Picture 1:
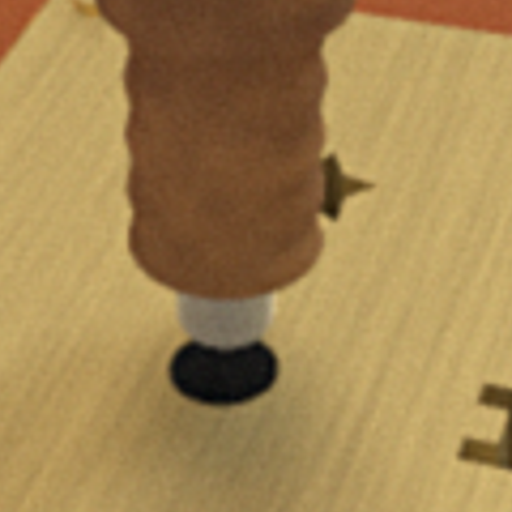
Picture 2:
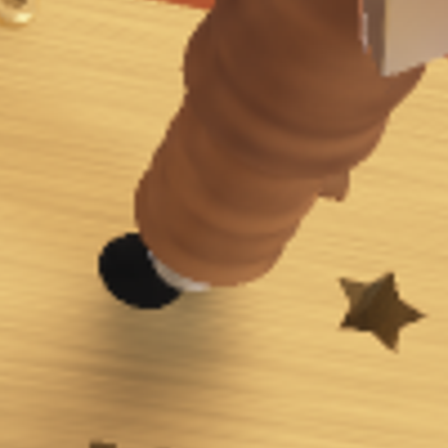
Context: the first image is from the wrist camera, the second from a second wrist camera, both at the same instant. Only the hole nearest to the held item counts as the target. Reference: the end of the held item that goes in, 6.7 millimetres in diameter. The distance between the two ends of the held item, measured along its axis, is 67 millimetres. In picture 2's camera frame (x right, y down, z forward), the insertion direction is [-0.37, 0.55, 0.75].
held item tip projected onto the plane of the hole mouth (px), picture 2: (182, 267)
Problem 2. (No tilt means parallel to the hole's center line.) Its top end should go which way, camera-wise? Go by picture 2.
Away from the camera.
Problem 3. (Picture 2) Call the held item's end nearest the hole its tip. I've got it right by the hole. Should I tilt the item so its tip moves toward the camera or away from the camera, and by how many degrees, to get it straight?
Tip toward the camera, 2°
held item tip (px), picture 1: (225, 316)
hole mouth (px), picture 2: (142, 270)
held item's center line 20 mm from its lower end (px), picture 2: (259, 133)
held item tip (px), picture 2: (187, 258)
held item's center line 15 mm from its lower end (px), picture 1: (225, 139)
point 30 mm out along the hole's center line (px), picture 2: (245, 63)
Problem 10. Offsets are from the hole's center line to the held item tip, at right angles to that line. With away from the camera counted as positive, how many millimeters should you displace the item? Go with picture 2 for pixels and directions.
-2 mm
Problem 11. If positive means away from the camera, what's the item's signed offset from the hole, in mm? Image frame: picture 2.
+2 mm
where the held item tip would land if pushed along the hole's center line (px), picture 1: (226, 332)
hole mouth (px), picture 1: (223, 368)
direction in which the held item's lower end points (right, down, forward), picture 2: [-0.38, 0.52, 0.76]
